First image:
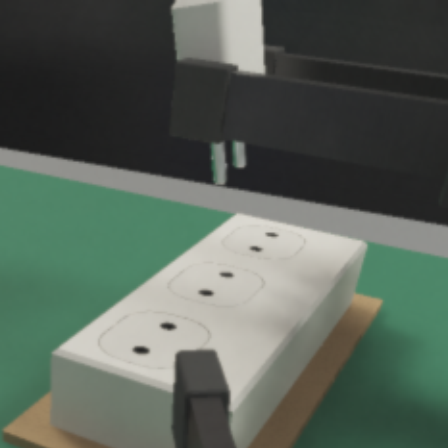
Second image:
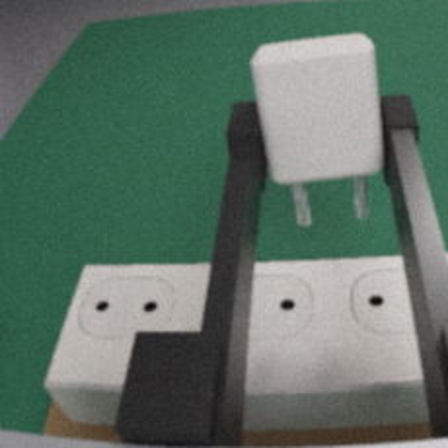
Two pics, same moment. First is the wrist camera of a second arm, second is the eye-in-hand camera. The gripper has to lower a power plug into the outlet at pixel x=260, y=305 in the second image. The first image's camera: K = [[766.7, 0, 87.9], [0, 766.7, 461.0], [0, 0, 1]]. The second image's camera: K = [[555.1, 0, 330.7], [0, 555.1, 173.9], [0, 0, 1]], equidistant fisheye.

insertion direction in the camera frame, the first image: [-0.05, 0.80, 0.60]
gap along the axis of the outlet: 29.6 mm
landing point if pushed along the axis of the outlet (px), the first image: [218, 253]
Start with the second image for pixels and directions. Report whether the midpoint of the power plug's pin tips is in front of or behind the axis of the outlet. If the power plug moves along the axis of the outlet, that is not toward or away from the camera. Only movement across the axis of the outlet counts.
behind
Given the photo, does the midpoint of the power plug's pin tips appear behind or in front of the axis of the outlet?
behind
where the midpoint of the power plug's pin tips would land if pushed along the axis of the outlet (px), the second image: [336, 281]
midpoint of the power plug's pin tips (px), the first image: [230, 174]
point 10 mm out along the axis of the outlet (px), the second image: [256, 286]
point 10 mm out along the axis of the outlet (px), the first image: [220, 256]
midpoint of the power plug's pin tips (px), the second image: [334, 220]
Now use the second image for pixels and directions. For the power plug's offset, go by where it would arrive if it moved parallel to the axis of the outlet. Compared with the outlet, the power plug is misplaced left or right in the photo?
Right
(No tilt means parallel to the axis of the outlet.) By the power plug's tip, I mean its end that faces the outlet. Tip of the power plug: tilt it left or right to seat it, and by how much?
Left by 4°
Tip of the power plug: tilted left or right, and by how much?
Right by 4°
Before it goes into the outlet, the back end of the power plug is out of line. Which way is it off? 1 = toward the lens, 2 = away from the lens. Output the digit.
2
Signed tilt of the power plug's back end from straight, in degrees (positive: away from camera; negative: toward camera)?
+13°
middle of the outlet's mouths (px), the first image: [216, 283]
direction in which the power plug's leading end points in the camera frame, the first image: [0.18, 0.81, 0.56]
